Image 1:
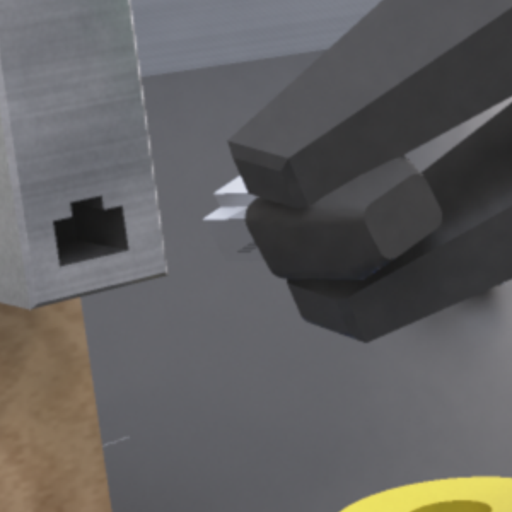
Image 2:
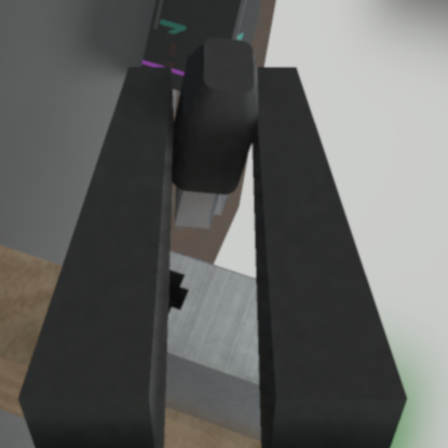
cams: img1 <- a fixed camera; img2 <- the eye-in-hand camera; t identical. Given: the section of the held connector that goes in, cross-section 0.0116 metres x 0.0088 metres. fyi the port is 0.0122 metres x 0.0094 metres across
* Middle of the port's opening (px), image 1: [91, 235]
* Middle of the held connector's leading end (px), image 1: [243, 218]
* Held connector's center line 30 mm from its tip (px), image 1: [362, 216]
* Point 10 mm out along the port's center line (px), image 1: [127, 242]
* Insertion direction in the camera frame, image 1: [-0.72, -0.14, 0.68]
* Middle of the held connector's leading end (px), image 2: [192, 202]
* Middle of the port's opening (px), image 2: [161, 291]
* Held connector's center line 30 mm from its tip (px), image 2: [218, 103]
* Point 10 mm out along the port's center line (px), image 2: [161, 270]
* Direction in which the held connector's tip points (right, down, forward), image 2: [-0.16, 0.63, 0.76]
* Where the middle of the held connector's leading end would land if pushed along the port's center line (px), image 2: [188, 302]
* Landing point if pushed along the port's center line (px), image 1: [87, 191]
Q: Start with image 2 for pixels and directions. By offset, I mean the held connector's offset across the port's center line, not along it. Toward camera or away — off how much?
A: 2.7 mm toward the camera.
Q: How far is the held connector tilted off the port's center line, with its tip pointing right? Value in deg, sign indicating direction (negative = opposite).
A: -7
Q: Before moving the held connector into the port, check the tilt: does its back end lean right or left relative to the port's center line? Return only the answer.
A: Right
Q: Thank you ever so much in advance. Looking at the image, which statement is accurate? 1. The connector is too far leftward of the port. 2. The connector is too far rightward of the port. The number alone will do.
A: 2
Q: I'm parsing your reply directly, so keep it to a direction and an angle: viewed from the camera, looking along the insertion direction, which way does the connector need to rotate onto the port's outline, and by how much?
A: clockwise 19°
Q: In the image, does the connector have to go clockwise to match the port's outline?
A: Yes.
